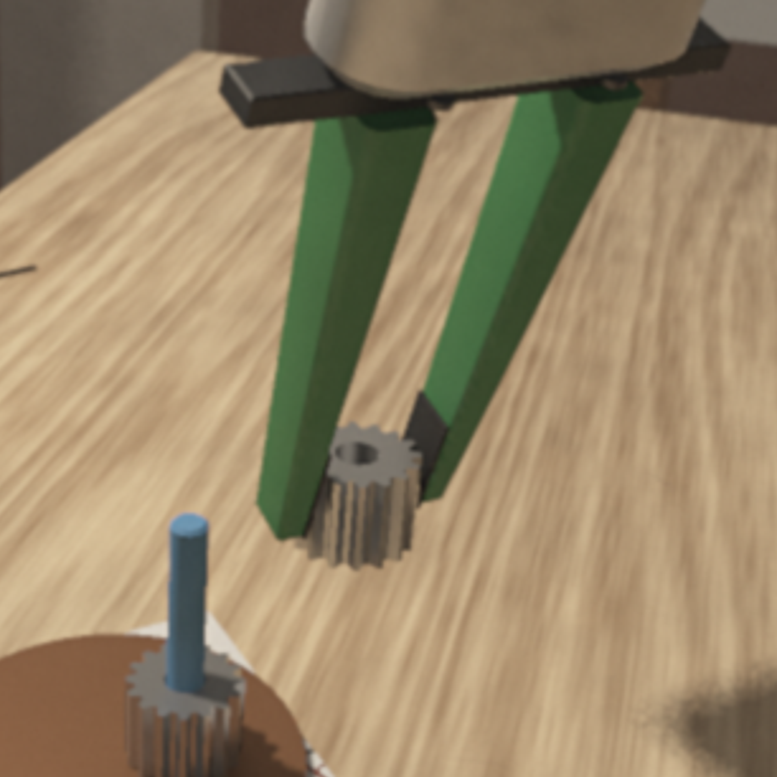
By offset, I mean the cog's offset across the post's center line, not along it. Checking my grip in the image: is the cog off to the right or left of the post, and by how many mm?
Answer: Right, 33.5 mm
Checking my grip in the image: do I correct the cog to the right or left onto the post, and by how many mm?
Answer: Left, 33.5 mm
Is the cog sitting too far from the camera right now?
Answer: No
